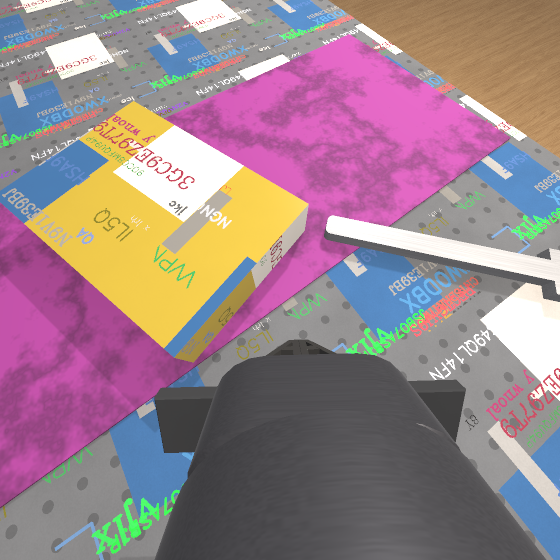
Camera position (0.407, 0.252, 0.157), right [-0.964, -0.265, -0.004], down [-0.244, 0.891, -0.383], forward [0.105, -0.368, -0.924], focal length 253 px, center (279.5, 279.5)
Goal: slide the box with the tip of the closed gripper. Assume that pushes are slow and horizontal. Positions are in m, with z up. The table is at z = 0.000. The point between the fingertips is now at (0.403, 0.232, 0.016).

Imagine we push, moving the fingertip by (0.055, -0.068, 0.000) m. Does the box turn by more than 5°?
Yes.
